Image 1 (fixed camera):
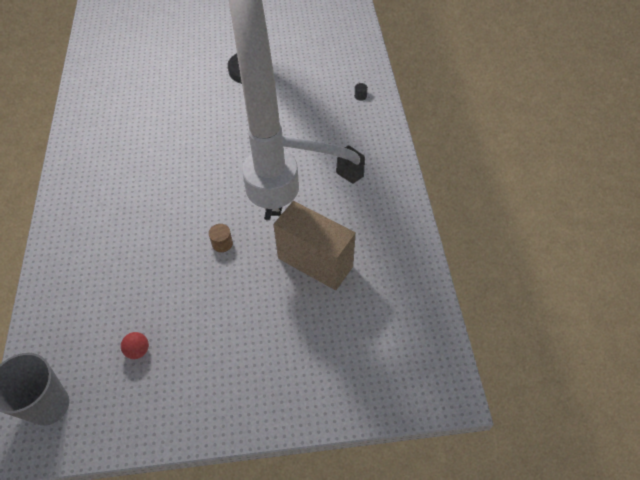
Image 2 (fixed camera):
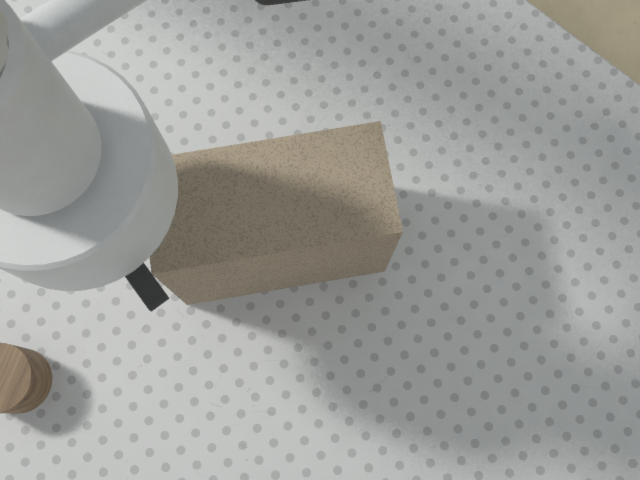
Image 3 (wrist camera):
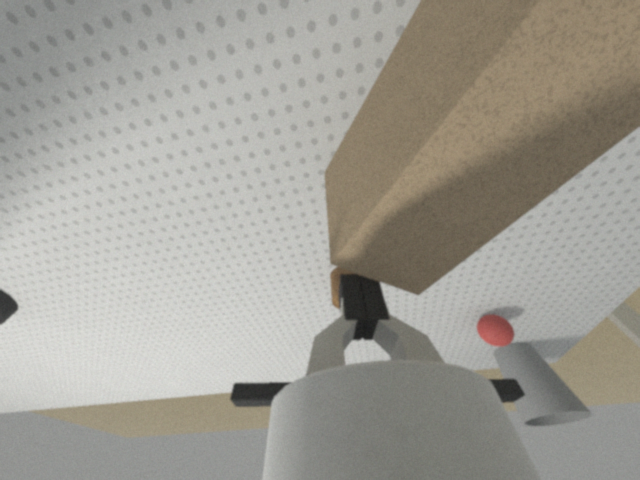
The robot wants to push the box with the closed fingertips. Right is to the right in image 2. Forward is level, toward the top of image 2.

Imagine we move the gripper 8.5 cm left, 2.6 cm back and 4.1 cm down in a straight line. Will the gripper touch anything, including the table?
No
